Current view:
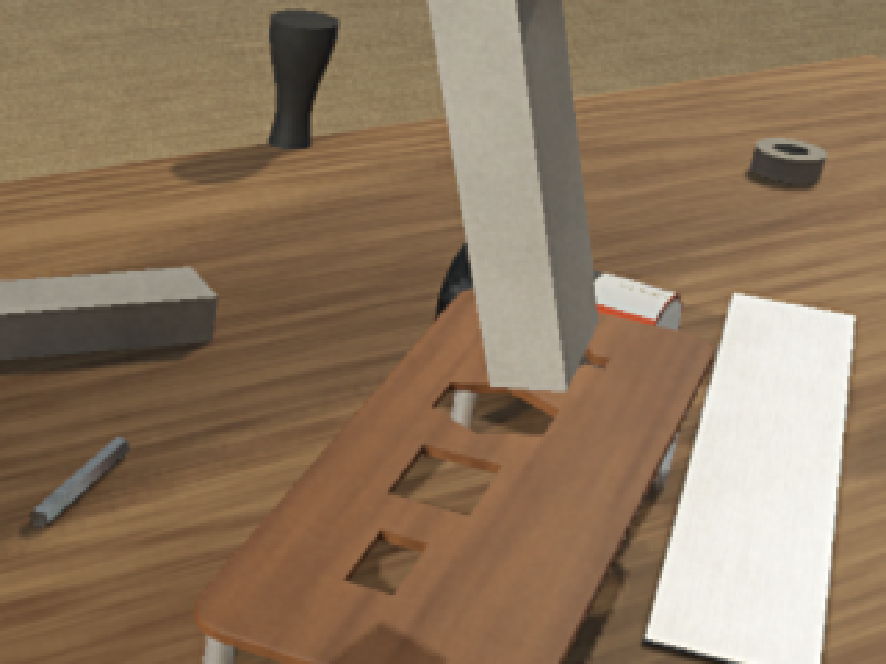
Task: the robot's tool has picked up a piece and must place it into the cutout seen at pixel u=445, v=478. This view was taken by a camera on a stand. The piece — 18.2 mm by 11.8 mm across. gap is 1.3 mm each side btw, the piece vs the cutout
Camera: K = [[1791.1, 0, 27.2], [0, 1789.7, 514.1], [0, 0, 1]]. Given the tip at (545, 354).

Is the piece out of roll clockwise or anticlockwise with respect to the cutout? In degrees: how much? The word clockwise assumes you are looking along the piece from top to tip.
clockwise, 1°
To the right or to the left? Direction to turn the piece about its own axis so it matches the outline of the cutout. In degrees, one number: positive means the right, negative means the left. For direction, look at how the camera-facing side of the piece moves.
1
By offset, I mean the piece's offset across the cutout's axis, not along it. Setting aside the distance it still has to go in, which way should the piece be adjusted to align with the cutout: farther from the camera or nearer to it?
Farther
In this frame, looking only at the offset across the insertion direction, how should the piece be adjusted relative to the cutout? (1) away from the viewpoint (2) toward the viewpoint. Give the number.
1
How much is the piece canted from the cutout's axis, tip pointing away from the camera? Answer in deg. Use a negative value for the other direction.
13
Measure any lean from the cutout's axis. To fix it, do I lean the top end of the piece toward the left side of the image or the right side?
Right side
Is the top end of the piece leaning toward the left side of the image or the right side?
Left side
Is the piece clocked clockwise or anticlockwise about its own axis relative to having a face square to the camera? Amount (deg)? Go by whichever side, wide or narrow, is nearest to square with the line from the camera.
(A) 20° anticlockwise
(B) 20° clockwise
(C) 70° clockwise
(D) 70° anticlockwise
B
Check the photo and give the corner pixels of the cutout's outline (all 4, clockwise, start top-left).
(423, 444), (502, 465), (469, 516), (386, 492)
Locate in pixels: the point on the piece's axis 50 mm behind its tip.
(505, 65)
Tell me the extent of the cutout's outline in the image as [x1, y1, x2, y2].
[386, 444, 502, 516]
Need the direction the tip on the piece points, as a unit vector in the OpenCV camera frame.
[0.28, 0.76, 0.59]
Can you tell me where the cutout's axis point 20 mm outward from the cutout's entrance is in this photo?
(465, 374)
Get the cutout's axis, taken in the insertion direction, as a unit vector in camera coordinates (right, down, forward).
[-0.04, 0.86, 0.51]
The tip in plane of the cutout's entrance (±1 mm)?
no
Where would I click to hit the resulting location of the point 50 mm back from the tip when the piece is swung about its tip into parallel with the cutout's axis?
(612, 35)
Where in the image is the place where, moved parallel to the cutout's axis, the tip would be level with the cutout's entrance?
(508, 527)
